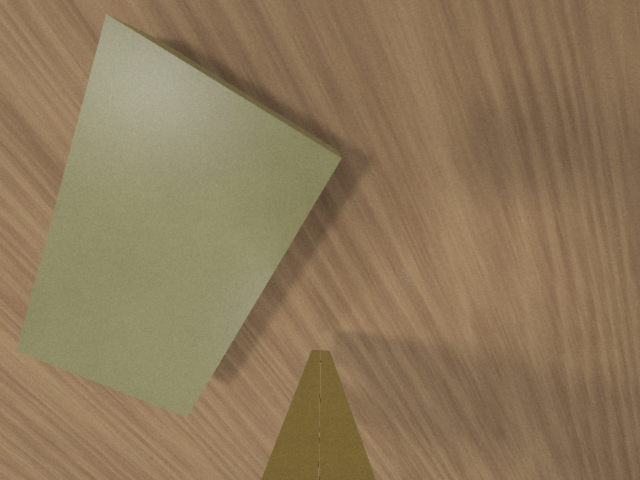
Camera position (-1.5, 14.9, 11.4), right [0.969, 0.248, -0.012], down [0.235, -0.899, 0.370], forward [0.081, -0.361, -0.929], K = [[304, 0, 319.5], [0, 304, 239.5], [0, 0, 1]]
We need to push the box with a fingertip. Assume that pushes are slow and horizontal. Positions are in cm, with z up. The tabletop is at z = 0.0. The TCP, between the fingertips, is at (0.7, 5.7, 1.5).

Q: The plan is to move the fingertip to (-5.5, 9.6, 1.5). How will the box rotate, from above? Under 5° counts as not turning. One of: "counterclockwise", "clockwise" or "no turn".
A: counterclockwise
